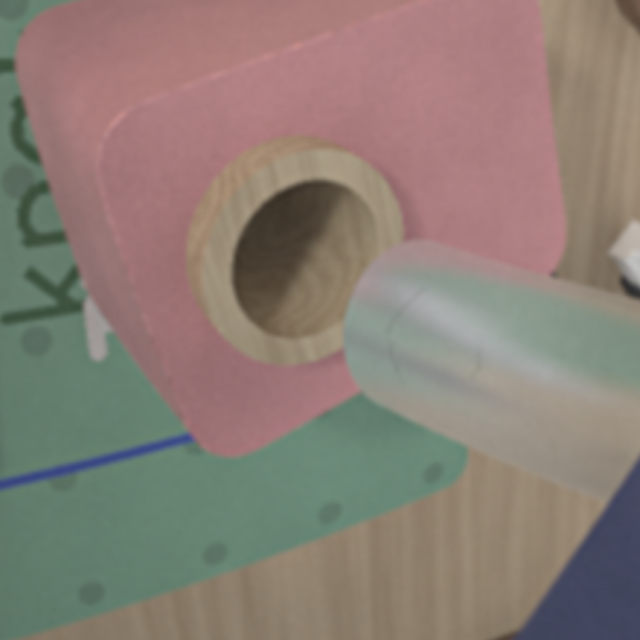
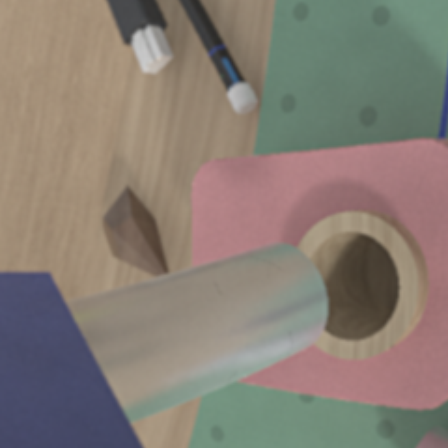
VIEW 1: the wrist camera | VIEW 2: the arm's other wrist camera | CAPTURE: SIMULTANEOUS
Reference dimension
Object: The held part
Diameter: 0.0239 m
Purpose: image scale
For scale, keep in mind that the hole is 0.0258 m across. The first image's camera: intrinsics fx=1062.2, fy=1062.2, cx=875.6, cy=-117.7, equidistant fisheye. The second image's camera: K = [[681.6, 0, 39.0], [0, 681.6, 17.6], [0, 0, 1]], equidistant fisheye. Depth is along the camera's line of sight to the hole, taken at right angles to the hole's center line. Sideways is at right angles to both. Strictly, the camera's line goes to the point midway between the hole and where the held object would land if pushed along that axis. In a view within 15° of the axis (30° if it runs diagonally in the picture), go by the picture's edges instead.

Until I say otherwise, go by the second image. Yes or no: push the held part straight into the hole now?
No. Tilt the held part's tail end 5 deg toward the top of the picture and 10 deg to the near side, pivoting on its leading end. Shift the held part 1.9 mm toward the bottom of the picture and 2.8 mm to the near side. Then push it straight in.
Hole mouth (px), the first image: (307, 260)
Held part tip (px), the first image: (413, 325)
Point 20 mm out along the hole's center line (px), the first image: (381, 321)
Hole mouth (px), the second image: (350, 286)
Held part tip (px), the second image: (283, 297)
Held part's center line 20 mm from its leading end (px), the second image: (211, 325)
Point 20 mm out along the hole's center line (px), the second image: (303, 301)
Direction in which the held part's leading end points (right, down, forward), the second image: [0.88, -0.02, 0.47]
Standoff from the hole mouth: 22.7 mm
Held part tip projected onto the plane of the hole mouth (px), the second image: (338, 282)
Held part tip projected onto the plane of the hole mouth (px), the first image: (327, 257)
